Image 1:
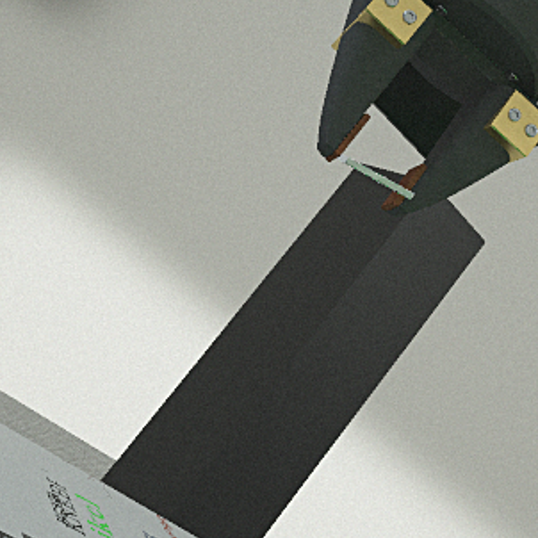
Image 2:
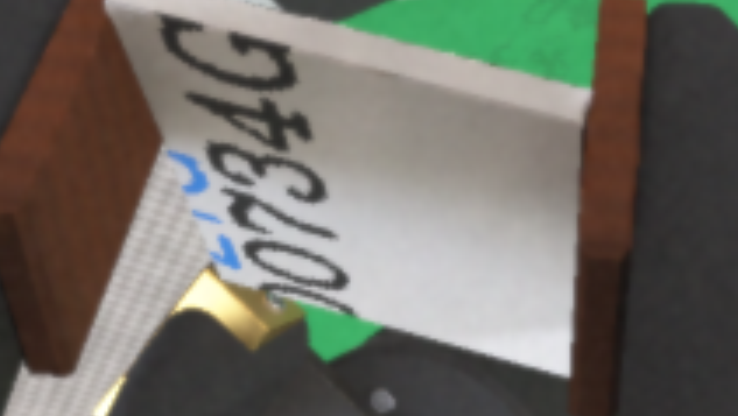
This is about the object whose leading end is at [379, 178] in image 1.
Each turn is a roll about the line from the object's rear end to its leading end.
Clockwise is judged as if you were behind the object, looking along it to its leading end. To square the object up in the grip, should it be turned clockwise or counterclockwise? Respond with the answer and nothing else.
counterclockwise
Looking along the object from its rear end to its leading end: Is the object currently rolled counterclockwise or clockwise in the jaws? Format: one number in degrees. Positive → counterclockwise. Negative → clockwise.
-12
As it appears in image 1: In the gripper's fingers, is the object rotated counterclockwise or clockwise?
counterclockwise
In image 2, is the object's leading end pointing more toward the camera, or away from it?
away
